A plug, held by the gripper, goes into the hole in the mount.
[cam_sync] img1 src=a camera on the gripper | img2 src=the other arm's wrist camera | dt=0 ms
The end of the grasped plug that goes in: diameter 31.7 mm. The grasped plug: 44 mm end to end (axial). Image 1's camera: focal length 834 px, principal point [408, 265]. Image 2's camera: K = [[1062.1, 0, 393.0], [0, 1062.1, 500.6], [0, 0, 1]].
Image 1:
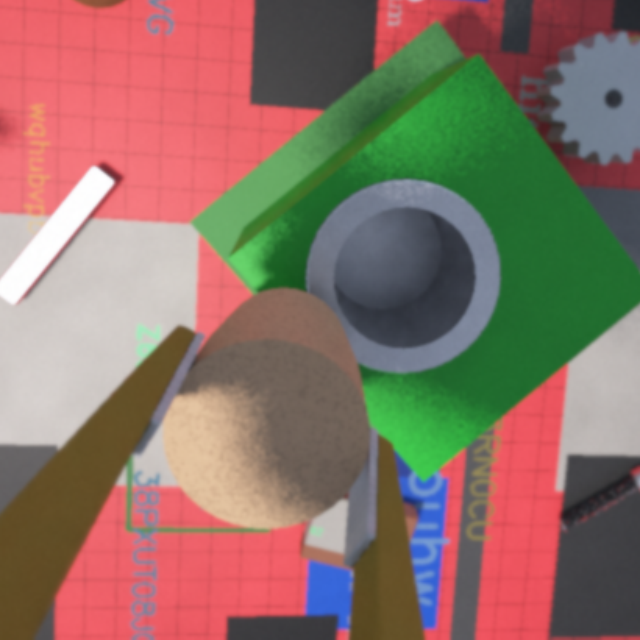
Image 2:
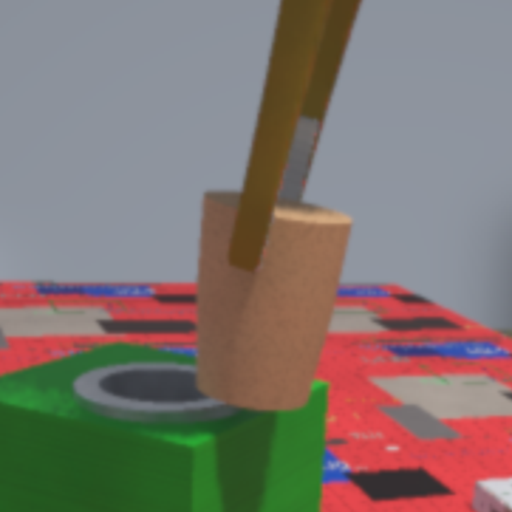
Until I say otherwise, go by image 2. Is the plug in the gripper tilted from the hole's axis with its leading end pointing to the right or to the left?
Left
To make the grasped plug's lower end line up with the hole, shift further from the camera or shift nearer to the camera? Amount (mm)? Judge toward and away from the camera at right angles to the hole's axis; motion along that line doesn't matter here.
21 mm further
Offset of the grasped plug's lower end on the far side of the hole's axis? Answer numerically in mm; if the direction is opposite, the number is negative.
-21
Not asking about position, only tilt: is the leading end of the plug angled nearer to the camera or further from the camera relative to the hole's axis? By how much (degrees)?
1.4 degrees further
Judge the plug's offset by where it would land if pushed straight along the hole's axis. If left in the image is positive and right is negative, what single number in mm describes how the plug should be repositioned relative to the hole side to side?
+22 mm
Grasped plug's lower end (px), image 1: [284, 348]
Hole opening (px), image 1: [405, 278]
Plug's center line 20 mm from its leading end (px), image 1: [277, 382]
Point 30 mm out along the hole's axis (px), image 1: [427, 305]
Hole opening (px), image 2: [162, 384]
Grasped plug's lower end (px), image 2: [252, 391]
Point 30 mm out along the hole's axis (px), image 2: [163, 266]
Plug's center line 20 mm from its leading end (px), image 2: [264, 309]
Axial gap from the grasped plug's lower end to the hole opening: 5 mm
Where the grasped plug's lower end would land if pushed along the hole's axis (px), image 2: [251, 412]
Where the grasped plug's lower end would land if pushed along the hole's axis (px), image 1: [284, 342]
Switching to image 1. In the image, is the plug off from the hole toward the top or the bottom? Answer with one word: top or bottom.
bottom
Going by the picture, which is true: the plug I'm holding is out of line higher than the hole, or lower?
lower
